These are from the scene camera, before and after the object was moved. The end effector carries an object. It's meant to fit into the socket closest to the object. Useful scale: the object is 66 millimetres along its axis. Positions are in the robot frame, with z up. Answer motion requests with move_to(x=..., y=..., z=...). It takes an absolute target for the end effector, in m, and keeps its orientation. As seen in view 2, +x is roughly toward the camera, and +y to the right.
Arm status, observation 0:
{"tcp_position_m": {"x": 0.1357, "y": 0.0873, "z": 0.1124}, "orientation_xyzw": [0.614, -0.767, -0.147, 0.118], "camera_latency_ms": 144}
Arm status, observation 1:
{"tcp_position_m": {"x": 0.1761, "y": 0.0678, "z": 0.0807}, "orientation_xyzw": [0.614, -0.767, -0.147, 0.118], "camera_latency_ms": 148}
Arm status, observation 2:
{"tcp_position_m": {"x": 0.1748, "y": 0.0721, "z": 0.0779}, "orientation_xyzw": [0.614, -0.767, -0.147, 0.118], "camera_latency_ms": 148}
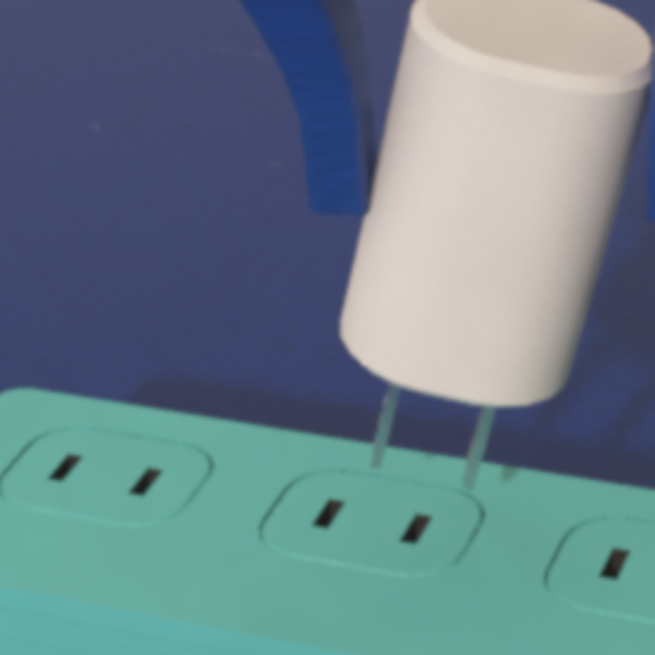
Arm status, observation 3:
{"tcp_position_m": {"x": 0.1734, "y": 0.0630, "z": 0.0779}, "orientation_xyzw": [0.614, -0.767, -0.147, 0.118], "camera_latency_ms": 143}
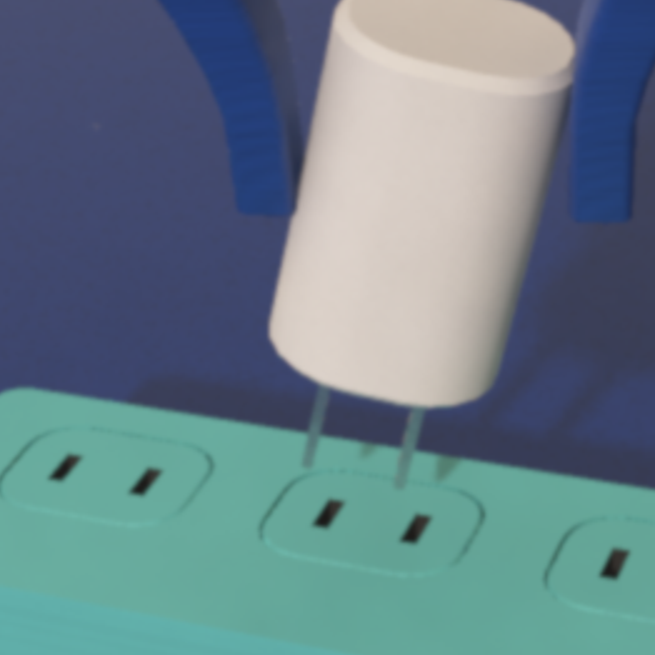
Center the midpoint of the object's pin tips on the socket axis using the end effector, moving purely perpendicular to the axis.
move_to(x=0.1727, y=0.0652, z=0.0779)

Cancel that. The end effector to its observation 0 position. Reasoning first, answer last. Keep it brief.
Now at {"x": 0.1734, "y": 0.0630, "z": 0.0779}
Move by {"x": -0.0377, "y": 0.0243, "z": 0.0345}
x: 0.1734 - 0.0377 = 0.1357
y: 0.0630 + 0.0243 = 0.0873
z: 0.0779 + 0.0345 = 0.1124
=> move_to(x=0.1357, y=0.0873, z=0.1124)
